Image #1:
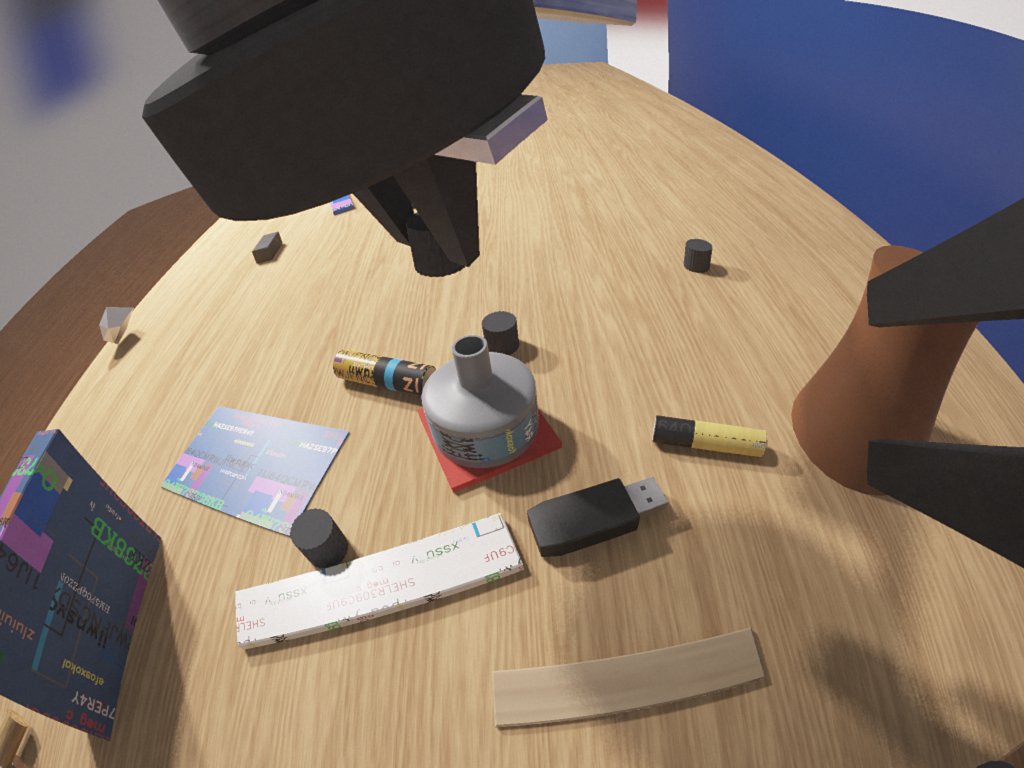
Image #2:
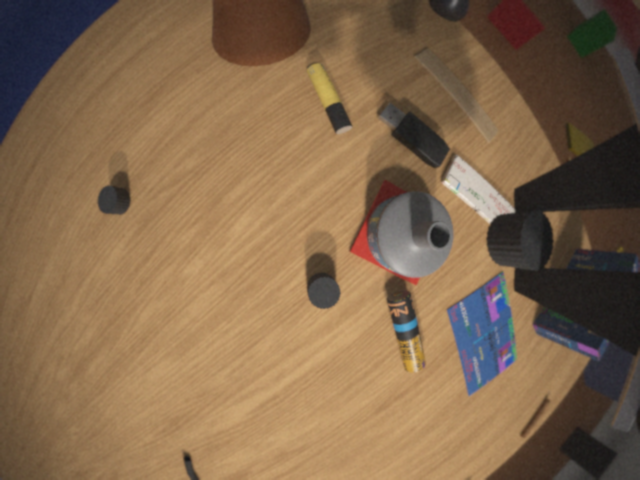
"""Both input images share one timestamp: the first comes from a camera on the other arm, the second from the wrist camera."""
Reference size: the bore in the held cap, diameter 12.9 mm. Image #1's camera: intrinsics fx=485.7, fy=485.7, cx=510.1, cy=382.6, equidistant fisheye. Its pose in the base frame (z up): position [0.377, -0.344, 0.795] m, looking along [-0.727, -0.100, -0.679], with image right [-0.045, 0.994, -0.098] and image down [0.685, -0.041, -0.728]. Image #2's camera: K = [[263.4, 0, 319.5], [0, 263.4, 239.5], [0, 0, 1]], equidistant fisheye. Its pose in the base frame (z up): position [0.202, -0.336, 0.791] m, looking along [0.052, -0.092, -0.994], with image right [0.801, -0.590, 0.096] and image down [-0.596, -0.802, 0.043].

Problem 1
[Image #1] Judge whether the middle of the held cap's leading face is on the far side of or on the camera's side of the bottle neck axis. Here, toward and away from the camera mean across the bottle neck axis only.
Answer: Camera's side
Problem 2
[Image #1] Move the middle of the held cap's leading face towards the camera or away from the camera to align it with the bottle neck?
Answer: Away
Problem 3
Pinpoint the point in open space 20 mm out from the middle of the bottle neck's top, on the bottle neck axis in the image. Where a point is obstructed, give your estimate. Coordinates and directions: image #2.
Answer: (468, 237)
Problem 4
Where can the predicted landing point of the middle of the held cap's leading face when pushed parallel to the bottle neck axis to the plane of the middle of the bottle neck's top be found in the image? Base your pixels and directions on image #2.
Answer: (448, 236)
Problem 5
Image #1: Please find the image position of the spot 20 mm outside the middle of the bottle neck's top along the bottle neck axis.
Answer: (459, 296)
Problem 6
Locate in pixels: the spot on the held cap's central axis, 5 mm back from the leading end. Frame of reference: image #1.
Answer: (439, 248)
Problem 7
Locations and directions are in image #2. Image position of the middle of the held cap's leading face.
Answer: (504, 240)
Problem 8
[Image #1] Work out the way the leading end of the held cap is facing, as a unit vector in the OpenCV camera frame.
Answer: [0.06, 0.72, 0.70]
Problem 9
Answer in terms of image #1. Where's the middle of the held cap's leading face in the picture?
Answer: (441, 262)
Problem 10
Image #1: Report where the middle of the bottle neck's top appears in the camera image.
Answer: (469, 345)
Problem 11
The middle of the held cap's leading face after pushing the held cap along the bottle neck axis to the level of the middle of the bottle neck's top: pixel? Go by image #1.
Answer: (460, 351)
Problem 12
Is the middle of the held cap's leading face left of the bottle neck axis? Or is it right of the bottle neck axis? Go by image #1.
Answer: Left
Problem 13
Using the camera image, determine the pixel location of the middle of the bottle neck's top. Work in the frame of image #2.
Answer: (440, 235)
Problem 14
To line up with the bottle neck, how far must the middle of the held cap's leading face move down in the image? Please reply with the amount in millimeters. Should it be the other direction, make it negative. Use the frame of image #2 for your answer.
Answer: -0.1
